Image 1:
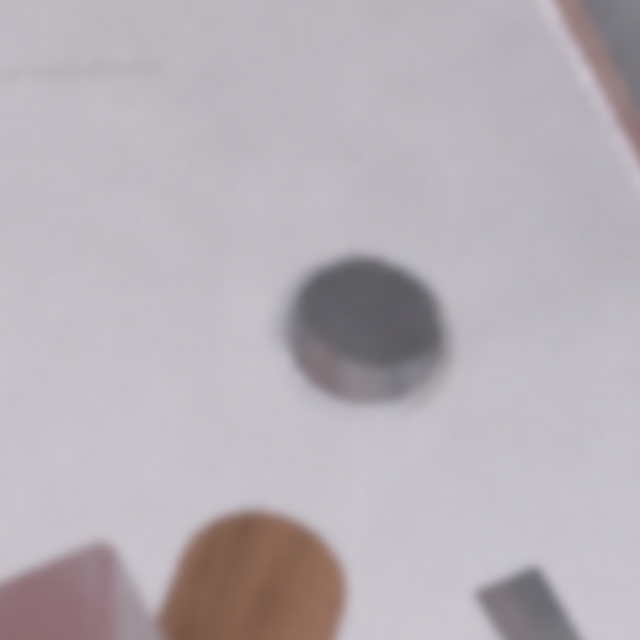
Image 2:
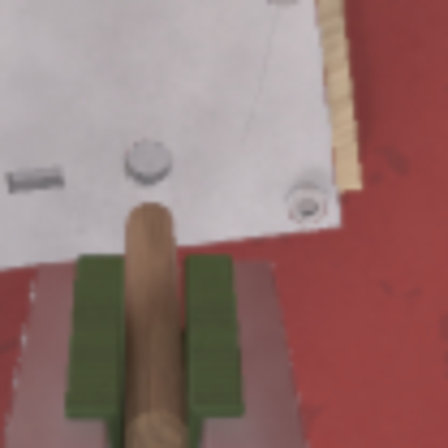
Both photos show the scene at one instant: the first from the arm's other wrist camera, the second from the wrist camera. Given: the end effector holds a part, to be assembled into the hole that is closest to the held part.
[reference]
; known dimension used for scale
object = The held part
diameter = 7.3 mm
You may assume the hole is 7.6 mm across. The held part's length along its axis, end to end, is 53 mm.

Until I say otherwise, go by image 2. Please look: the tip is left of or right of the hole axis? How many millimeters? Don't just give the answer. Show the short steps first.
Tip at [150, 221], hole at [148, 165]
Gap along the axis ≈ 21.9 mm
Pushed straight in, it lands at [150, 160]
Its miss has a component of 2.0 px right
Scale that way ≈ 6.02 px/mm
Offset = 2.0 / 6.02 = 0.3 mm
Final answer: Right, 0.3 mm

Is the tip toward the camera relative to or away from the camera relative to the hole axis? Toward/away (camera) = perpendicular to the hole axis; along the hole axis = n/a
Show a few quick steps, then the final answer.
Image 2: tip at [150, 221], hole at [148, 165]
Image 1: tip at [265, 576], hole at [362, 340]
Let g be the gap along the axis, d the offset away from image 2's camera, and s the offset to the right in image 2
s ≈ 0.3 mm
In image 2 it looks 8.2 mm out along the axis: 0.41 g + 0.91 d = 8.2
In image 1 it looks 10.5 mm out along the axis: 0.47 g - 0.54 d - 0.7 s = 10.5
Solving: g = 21.8 mm, d = -0.8 mm
Final answer: Toward

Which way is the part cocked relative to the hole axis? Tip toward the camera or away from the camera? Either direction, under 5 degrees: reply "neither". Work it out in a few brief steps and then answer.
If it were straight, the part would be seen about 27° from end-on
It's seen about 27° from end-on
Its tail end leans 27 - 27 = 0°
Final answer: neither

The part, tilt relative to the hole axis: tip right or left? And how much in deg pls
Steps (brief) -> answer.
Tip at [150, 221]
50 mm back along its center line: [156, 431]
If it were straight, that would be at [148, 428]
The difference has a component of 7.9 px right
At about 8.91 px/mm, that's 7.9 / 8.91 = 0.9 mm
Its tail end leans asin(0.9 / 50) = 1° that way, so its tip points left
Final answer: Left, 1 degree
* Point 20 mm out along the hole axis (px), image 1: [295, 554]
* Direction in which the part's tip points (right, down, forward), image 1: [0.17, -0.57, 0.80]
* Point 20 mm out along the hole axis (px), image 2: [147, 221]
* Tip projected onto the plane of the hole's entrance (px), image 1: [342, 339]

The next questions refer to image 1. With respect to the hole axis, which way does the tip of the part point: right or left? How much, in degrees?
0 degrees
